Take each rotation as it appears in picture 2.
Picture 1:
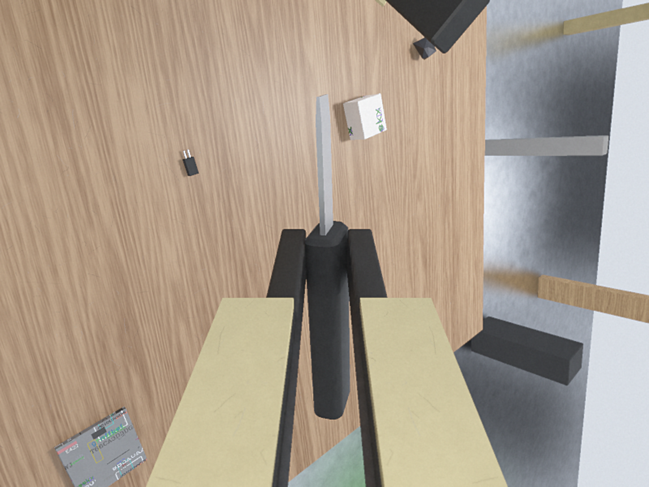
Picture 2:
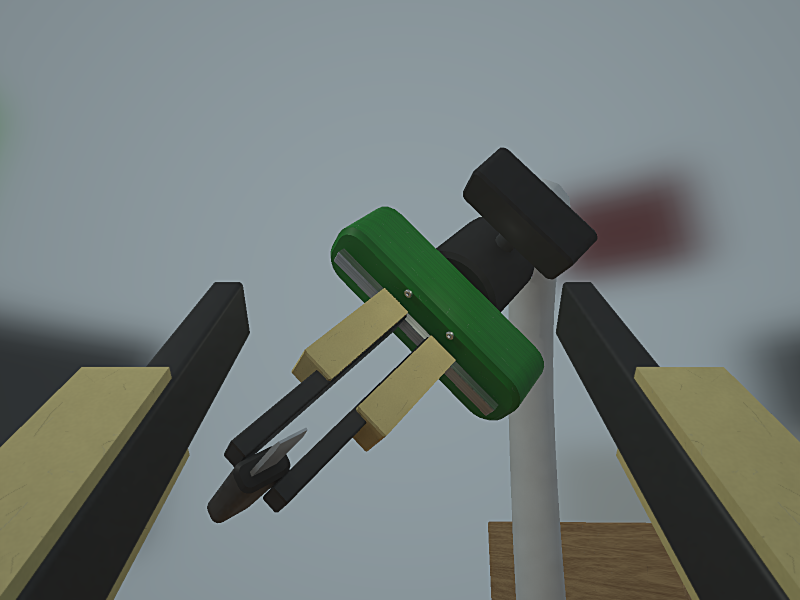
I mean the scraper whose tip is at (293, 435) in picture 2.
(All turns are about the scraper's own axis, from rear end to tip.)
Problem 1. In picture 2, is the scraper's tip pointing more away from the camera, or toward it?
Toward

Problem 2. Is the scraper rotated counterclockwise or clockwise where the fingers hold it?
Clockwise

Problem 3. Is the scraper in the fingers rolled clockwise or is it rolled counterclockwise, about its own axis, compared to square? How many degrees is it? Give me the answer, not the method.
Clockwise, 15 deg
